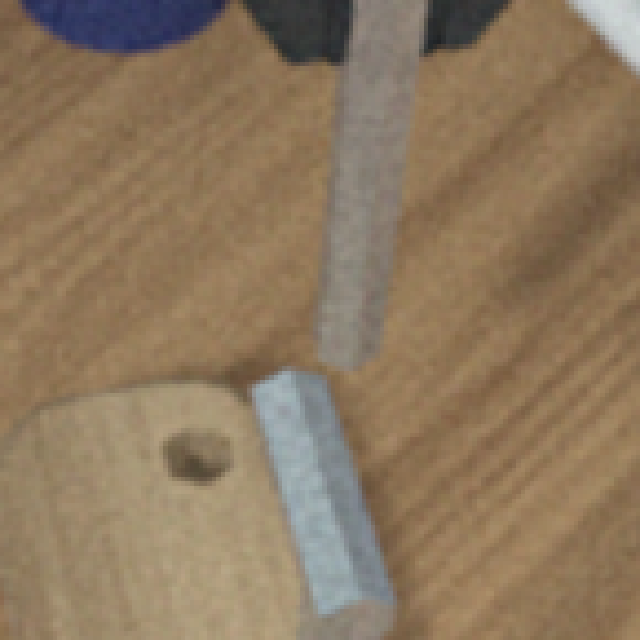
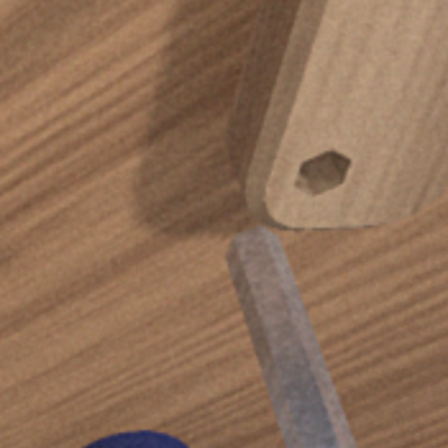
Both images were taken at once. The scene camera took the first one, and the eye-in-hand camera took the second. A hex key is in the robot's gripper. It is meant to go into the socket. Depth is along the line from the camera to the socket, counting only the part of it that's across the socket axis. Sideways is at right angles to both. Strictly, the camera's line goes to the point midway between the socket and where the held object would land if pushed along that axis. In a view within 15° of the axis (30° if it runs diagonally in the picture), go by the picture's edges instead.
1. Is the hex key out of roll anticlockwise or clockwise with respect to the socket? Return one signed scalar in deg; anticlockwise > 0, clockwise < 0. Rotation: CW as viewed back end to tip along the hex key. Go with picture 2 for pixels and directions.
-4
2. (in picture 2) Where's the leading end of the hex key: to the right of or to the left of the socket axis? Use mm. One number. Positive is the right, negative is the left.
-9.7
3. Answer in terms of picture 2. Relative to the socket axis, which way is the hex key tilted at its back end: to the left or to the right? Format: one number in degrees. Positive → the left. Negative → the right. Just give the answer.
0
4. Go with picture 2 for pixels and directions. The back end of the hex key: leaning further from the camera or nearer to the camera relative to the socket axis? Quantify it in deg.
0 degrees
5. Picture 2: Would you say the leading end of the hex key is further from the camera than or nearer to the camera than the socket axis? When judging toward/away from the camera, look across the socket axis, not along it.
Nearer
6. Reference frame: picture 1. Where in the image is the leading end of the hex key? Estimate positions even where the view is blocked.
(346, 346)
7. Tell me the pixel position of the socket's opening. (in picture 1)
(198, 455)
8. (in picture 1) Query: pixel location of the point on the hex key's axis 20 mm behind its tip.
(364, 184)
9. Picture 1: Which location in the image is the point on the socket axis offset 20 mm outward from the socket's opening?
(204, 310)
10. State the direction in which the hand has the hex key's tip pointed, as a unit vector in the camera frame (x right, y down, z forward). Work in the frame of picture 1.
[0.00, 0.56, 0.83]
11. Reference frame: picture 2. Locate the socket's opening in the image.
(322, 173)
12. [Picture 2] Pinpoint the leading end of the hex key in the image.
(250, 244)
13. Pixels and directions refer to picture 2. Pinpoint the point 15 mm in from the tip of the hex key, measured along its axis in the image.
(282, 337)
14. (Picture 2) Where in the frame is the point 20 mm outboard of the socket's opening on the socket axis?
(369, 285)
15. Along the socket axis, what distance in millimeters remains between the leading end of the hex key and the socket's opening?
13.9 mm
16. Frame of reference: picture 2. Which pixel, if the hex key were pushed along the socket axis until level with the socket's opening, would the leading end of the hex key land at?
(224, 169)
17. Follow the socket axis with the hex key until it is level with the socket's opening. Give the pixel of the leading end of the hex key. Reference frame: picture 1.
(335, 445)
